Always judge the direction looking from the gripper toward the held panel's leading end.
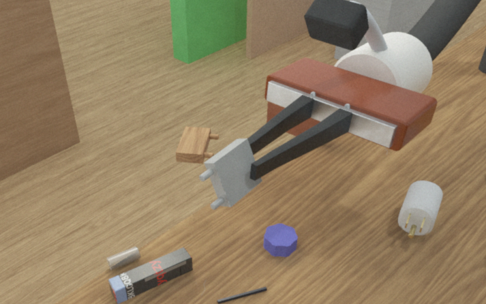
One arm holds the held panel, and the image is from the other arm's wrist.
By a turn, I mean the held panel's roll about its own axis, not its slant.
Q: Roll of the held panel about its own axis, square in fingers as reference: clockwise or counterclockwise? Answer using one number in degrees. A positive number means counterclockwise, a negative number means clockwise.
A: -25
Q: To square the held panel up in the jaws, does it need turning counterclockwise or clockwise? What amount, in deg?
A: 25° counterclockwise
